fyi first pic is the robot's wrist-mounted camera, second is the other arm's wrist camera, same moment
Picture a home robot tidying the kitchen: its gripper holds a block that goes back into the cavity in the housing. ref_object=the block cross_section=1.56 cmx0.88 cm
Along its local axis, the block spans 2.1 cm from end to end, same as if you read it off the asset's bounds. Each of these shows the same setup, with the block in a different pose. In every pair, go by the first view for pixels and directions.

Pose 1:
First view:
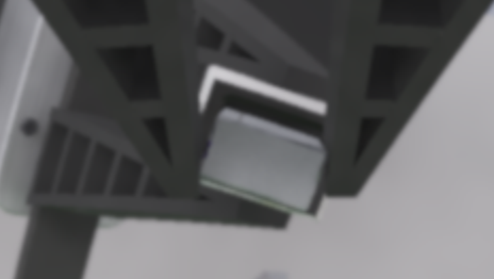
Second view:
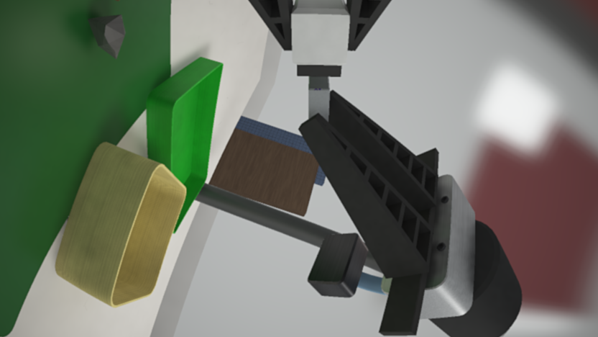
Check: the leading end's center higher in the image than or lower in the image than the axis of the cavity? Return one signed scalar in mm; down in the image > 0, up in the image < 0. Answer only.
0
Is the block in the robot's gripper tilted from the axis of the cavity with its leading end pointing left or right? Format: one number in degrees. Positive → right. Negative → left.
0
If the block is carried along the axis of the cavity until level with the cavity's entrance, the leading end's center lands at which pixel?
(262, 145)

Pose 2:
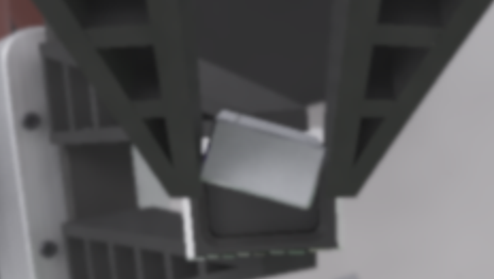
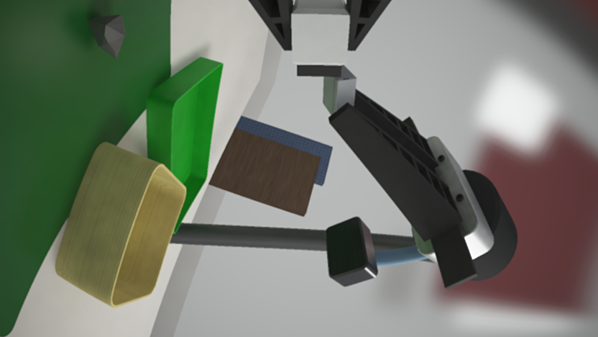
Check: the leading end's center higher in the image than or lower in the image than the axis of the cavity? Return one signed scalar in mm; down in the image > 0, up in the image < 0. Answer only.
-9
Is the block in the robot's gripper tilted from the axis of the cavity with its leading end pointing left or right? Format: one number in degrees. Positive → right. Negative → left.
0
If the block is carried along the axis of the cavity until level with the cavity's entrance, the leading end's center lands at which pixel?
(262, 148)

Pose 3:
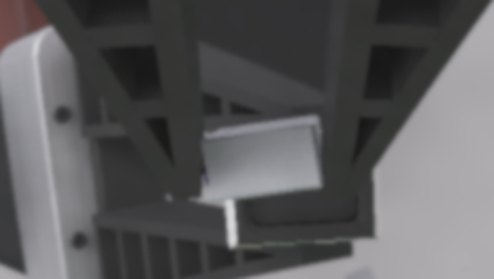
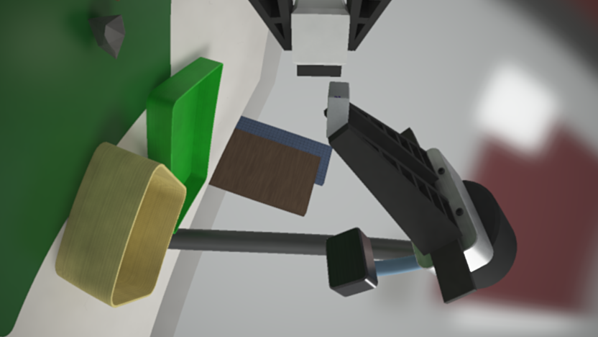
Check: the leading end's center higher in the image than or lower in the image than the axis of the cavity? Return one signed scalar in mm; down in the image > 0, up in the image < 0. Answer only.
-8
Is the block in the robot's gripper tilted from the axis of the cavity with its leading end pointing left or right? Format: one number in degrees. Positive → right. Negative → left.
5
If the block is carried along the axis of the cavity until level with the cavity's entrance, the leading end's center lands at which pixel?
(271, 144)

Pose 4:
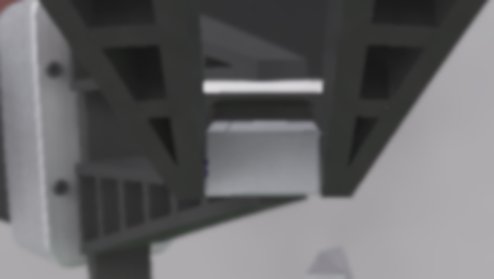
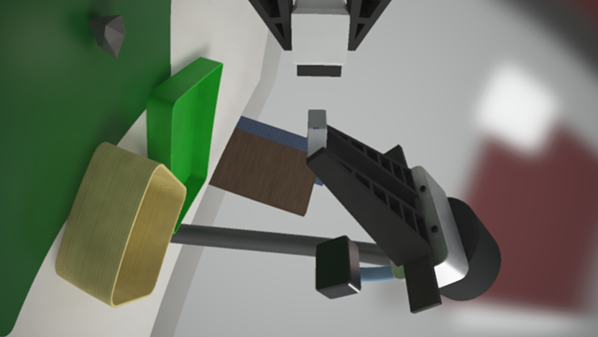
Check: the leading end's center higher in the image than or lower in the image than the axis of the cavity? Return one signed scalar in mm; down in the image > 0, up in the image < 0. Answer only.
0
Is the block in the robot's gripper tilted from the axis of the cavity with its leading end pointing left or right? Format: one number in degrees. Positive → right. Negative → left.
0
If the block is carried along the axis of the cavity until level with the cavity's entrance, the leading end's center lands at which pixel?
(263, 135)

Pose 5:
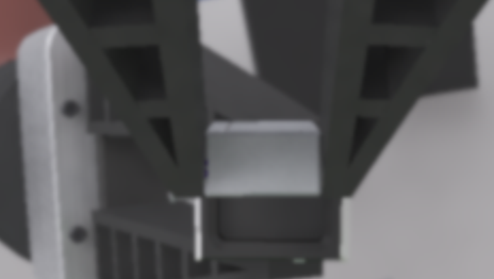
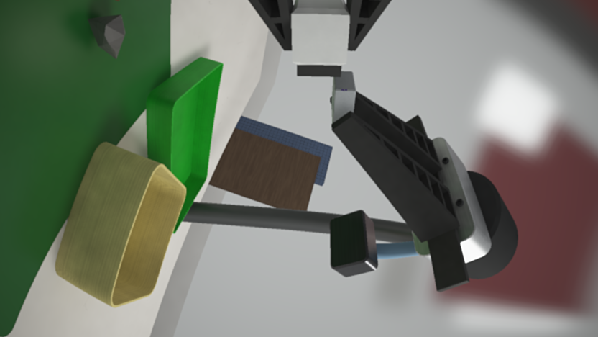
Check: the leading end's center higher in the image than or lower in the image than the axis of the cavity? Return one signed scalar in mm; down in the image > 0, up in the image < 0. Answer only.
-11
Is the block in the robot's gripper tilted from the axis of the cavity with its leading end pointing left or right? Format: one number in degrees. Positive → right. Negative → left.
-4
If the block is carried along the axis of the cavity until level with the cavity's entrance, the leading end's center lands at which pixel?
(266, 145)

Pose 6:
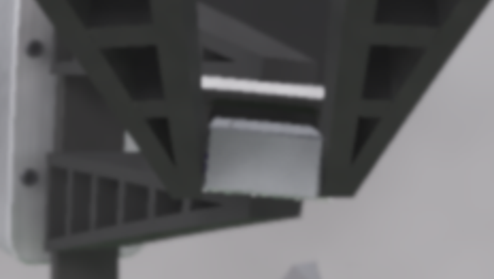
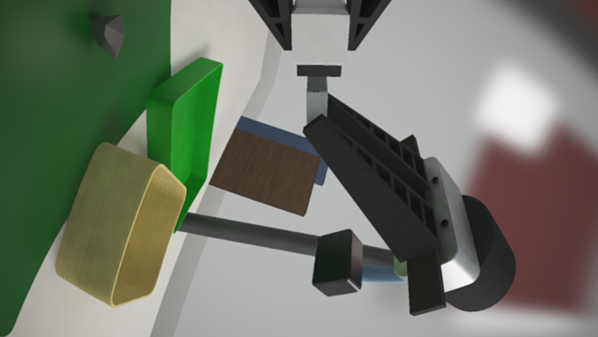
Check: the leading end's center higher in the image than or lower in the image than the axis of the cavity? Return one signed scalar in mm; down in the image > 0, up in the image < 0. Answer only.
0
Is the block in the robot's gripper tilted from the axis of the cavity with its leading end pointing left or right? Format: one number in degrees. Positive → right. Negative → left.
0
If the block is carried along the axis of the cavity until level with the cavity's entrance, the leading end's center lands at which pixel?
(260, 145)
